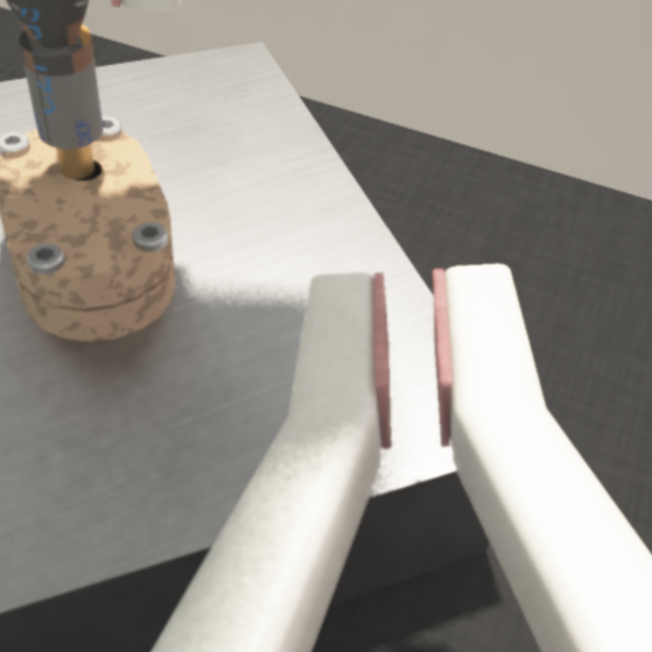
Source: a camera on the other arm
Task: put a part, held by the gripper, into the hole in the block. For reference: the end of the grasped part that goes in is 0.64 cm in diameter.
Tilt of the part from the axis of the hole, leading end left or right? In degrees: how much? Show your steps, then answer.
Leading end at (77, 169)
30 mm back along its center line: (51, 17)
If it were straight, that would be at (51, 17)
The difference has a component of 0.0 px left
At about 6.39 px/mm, that's 0.0 / 6.39 = 0.0 mm
Its tail end leans asin(0.0 / 30) = 0° that way
Final answer: 0°
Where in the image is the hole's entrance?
(84, 169)
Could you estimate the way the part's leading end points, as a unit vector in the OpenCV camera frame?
[-0.05, 0.66, 0.75]
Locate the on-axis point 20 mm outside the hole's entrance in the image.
(69, 74)
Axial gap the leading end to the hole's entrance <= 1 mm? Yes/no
yes
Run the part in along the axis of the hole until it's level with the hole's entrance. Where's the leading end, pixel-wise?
(77, 169)
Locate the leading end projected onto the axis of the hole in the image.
(84, 169)
